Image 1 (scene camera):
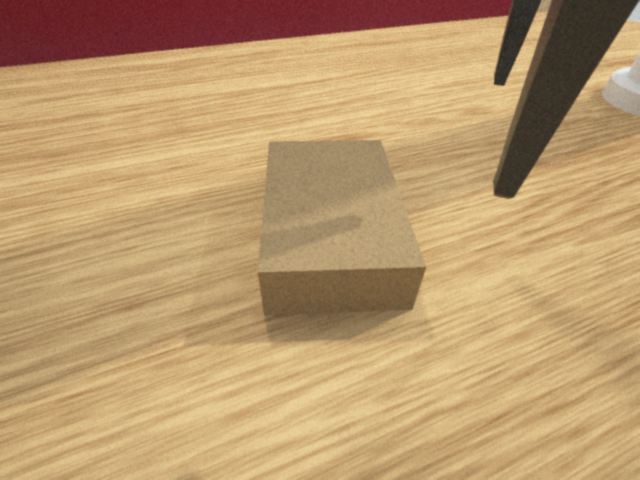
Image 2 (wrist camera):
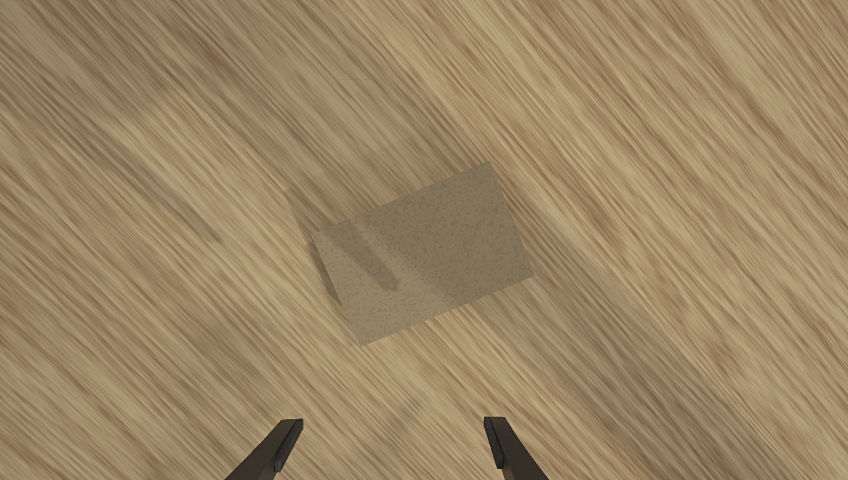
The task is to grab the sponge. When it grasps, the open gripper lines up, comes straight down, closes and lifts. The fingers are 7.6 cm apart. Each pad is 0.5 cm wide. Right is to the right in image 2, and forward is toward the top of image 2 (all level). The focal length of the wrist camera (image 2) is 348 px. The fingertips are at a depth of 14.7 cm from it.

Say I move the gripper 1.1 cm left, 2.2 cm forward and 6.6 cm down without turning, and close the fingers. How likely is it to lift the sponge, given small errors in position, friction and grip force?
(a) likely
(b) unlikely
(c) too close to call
b

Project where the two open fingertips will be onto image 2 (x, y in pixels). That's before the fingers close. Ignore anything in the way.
[320, 322] and [445, 322]

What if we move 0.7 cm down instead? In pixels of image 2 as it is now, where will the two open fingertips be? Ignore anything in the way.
[308, 413] and [480, 411]

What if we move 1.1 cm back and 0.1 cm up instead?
[303, 449] and [483, 447]

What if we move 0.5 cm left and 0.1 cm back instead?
[290, 425] and [470, 423]

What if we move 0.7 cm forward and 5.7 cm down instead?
[335, 352] and [465, 351]
